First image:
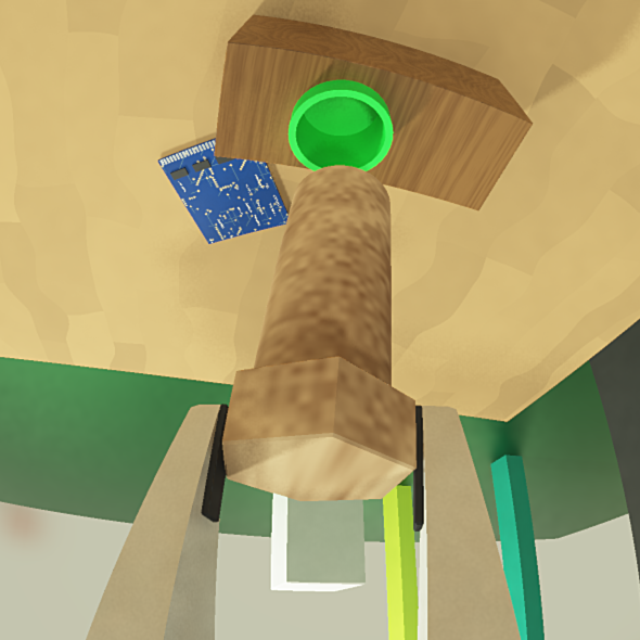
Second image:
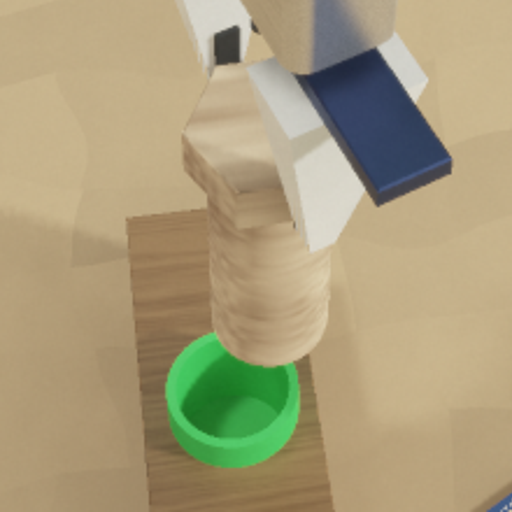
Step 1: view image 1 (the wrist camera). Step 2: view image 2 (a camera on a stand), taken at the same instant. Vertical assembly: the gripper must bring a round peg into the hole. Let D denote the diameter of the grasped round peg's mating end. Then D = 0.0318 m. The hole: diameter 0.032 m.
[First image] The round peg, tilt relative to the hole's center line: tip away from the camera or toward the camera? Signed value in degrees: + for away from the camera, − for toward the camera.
+1
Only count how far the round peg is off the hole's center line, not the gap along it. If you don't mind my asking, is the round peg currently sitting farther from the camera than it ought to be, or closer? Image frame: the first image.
farther
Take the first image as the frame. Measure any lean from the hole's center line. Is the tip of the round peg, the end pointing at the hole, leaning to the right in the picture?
Yes
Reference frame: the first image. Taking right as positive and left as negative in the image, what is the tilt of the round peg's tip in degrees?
4°
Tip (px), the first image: [341, 206]
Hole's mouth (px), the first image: [340, 135]
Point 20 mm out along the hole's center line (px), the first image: [340, 162]
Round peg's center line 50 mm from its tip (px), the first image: [327, 322]
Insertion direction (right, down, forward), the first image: [-0.03, -0.90, 0.44]
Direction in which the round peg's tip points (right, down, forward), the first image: [0.04, -0.89, 0.45]
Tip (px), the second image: [269, 312]
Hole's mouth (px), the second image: [232, 387]
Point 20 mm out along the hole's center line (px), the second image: [230, 347]
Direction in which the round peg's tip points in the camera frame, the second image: [-0.03, 0.70, 0.71]
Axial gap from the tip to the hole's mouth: 29.4 mm
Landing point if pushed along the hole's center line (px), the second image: [271, 371]
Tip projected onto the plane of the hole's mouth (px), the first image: [341, 162]
